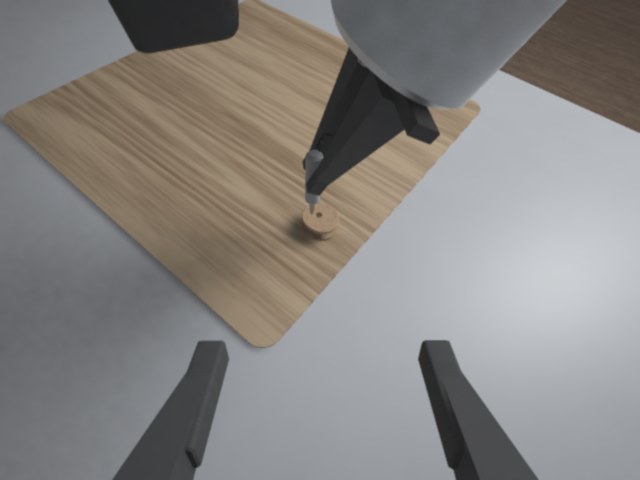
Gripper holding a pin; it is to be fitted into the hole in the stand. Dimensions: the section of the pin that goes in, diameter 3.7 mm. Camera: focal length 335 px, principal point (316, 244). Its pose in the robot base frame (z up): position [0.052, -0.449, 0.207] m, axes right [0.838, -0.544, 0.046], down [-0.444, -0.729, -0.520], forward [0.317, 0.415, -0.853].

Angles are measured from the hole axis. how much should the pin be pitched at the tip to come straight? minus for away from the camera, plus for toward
-5°

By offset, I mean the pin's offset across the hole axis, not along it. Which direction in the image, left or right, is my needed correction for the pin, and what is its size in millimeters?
Right, 4.7 mm

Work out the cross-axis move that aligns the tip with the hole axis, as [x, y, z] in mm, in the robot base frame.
[8.6, 3.8, 0.0]

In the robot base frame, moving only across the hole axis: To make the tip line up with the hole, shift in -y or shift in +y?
+y

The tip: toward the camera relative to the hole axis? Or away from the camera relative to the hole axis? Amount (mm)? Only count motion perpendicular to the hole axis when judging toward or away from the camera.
Toward, 8.1 mm

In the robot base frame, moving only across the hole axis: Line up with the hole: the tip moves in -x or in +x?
+x

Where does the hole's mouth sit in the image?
(318, 214)

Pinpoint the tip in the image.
(311, 214)

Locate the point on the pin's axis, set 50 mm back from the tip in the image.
(314, 155)

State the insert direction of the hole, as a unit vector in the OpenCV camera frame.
[-0.05, 0.52, 0.85]

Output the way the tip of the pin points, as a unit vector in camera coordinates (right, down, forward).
[-0.04, 0.59, 0.80]

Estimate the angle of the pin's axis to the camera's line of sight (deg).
41 degrees

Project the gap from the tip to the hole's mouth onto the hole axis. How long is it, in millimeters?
10.6 mm

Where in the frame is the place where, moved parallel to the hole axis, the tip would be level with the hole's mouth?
(311, 223)
